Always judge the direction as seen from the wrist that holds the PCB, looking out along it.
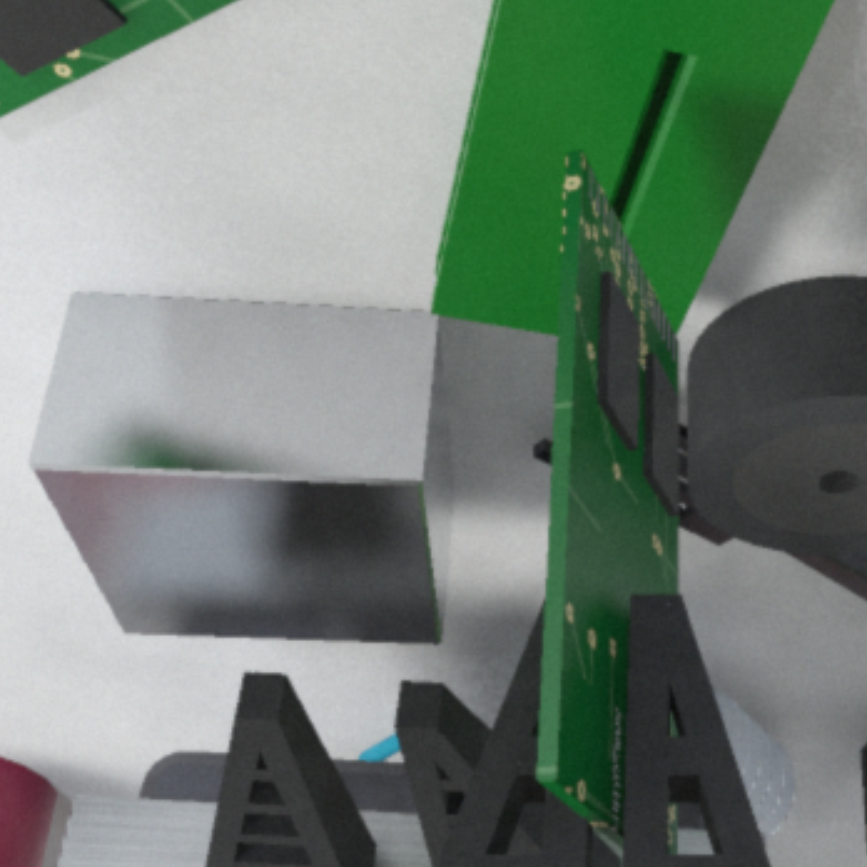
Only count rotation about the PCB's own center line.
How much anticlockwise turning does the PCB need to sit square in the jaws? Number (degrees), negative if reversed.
-16
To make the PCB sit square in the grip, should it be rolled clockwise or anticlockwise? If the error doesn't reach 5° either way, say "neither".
clockwise
